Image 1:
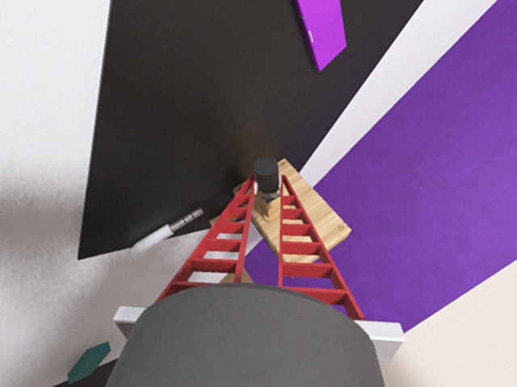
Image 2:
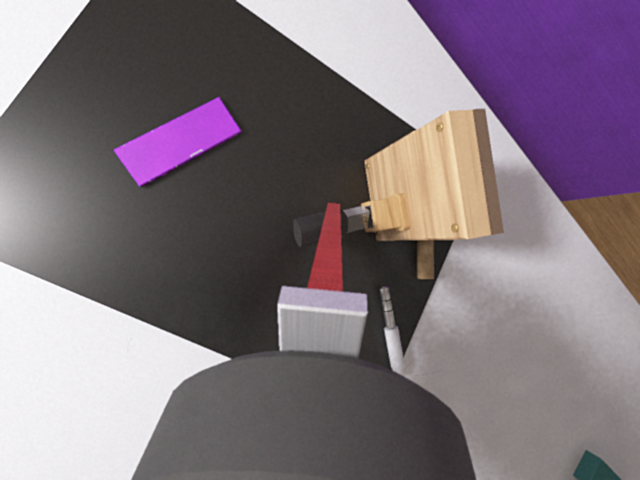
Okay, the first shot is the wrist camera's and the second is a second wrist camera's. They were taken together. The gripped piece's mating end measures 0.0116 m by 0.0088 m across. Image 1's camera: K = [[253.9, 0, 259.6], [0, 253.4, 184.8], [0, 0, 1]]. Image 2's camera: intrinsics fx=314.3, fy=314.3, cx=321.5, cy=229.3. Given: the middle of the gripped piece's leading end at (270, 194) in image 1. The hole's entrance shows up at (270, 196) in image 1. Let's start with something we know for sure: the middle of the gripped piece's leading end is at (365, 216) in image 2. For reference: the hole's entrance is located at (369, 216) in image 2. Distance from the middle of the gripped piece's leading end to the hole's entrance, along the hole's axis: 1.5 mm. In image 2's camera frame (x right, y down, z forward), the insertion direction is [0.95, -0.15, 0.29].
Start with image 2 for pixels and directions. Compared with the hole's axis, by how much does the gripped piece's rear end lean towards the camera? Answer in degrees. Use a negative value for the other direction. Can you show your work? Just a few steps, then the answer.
If it were straight, the gripped piece would be seen about 65° from end-on
It's seen about 62° from end-on
Its rear end leans 65 - 62 = 3° closer to the camera, so its leading end points farther from the camera
=> 3
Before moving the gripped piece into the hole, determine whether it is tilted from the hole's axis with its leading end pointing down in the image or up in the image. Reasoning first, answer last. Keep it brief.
Leading end at (365, 216)
30 mm back along its center line: (319, 227)
If it were straight, that would be at (317, 223)
The difference has a component of 4.2 px down in the image
At about 1.78 px/mm, that's 4.2 / 1.78 = 2.4 mm
Its rear end leans asin(2.4 / 30) = 5° that way, so its leading end points up in the image
=> Up
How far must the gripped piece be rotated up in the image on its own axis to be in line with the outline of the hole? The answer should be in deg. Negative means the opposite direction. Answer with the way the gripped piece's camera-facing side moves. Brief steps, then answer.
Across its leading end, its midline runs from (364, 224) to (366, 208)
Matched to the hole, that would run from (367, 226) to (363, 207)
So it's rolled about 37° down in the image
=> 37
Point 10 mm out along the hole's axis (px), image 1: (270, 190)
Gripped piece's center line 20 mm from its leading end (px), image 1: (268, 182)
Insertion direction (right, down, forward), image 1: [0.06, 0.52, 0.85]
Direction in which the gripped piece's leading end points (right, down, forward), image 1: [0.09, 0.44, 0.89]
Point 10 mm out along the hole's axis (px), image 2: (353, 219)
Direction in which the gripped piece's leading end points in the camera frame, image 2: [0.91, -0.22, 0.34]
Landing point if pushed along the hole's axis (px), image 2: (368, 216)
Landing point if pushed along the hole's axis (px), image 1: (270, 195)
